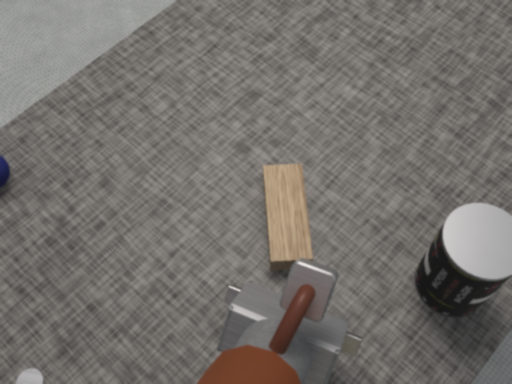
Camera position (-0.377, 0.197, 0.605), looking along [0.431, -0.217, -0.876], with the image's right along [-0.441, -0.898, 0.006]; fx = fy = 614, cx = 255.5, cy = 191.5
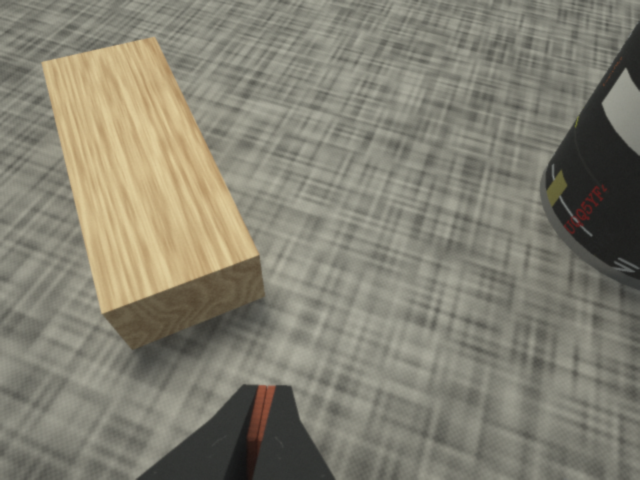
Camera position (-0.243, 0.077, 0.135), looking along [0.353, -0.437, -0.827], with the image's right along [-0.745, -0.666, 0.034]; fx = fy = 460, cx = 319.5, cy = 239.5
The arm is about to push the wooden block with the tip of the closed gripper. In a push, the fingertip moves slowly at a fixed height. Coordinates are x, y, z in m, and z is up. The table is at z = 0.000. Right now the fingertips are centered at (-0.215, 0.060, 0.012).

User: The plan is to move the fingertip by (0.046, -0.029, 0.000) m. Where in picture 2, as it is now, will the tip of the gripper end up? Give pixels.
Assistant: (231, 238)

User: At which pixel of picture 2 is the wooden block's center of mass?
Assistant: (145, 170)

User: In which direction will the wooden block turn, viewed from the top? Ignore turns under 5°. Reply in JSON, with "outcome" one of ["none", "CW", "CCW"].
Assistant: {"outcome": "CCW"}

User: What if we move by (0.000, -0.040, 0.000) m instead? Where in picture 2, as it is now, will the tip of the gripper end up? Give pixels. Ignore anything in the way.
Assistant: (363, 301)
